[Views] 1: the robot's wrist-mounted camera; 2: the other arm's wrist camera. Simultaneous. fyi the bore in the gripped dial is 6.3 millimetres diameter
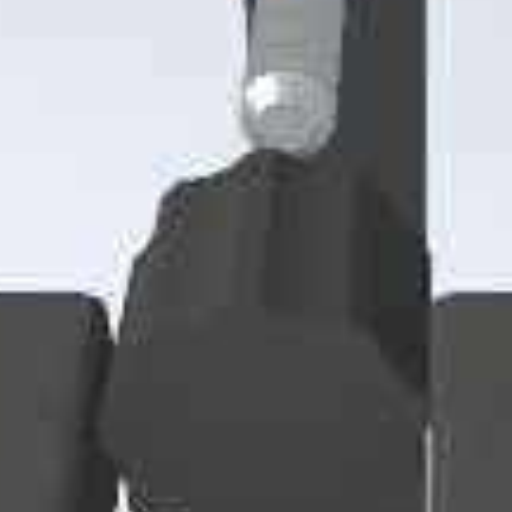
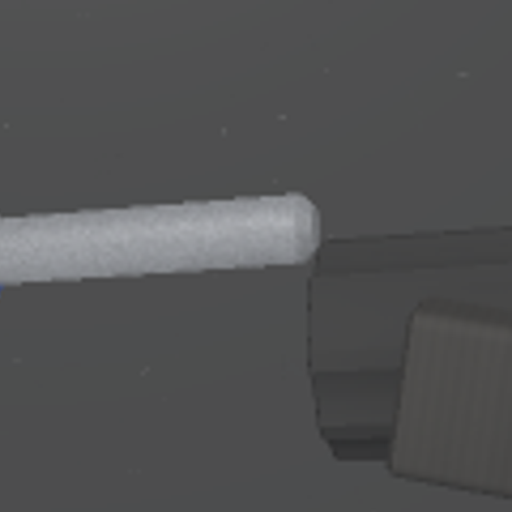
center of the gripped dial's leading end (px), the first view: [283, 279]
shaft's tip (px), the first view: [285, 126]
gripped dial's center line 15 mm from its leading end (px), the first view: [268, 419]
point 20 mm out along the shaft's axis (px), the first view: [263, 306]
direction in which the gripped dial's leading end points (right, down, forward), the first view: [0.00, -0.58, 0.81]
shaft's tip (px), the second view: [316, 227]
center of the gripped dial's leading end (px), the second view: [332, 350]
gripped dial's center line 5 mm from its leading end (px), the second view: [388, 347]
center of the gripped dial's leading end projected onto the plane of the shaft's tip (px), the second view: [326, 350]
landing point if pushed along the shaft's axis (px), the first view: [284, 275]
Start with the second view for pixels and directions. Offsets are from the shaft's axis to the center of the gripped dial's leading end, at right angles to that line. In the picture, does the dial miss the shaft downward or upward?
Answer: It misses downward in the picture.
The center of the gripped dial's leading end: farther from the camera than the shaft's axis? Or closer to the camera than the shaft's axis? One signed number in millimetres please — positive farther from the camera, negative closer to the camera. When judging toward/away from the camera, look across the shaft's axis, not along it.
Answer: 1.0
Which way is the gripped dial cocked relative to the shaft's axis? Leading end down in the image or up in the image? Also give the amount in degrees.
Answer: 0°
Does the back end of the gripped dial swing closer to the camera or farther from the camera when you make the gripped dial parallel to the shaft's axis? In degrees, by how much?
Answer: 0°
